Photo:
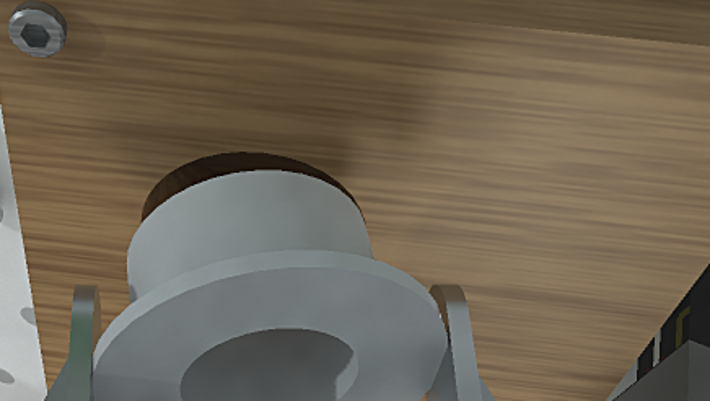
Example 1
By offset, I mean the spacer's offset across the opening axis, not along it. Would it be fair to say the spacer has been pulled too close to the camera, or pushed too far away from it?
pulled

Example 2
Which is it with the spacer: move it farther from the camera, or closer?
Move it farther from the camera, 7.2 mm.

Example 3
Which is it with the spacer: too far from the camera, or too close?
Too close to the camera, 7.2 mm.

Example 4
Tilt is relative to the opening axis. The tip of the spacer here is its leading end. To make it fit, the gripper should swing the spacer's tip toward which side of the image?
Right
